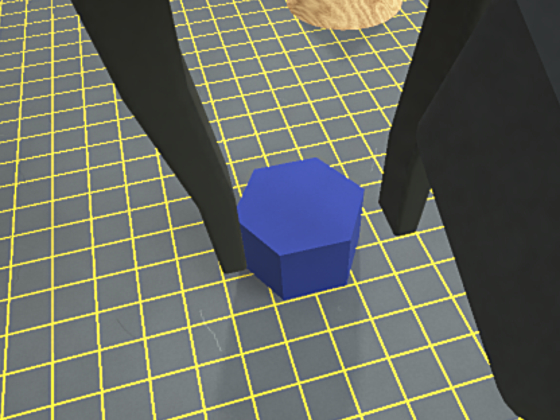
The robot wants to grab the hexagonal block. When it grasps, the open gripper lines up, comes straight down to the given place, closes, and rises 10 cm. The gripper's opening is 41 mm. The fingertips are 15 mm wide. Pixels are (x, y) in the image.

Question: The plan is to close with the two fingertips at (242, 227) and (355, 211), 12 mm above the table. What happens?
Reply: A finger hits the hexagonal block on the way in.
